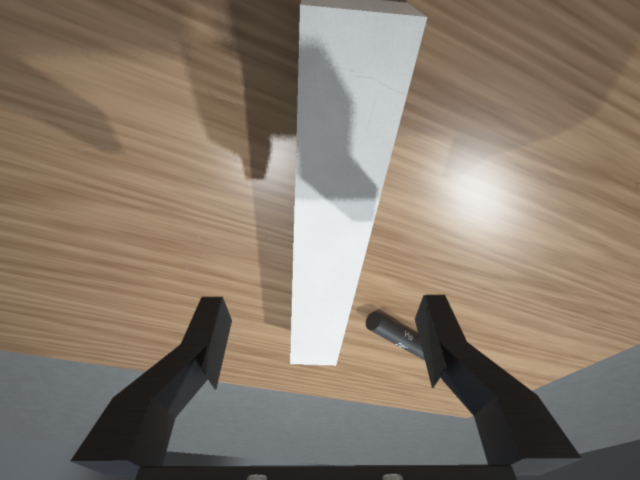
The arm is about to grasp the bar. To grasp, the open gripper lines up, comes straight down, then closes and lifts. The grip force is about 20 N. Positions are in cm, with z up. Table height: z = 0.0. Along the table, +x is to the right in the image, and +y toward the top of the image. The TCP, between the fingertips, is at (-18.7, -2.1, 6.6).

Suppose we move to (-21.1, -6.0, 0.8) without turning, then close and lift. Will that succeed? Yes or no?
No

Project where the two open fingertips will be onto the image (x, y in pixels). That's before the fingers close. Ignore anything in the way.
(221, 267) and (347, 266)

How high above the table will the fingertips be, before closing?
0.8 cm

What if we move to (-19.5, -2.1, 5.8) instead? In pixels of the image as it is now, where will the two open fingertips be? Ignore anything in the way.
(211, 294) and (394, 293)

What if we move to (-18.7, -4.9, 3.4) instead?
(249, 289) and (395, 287)
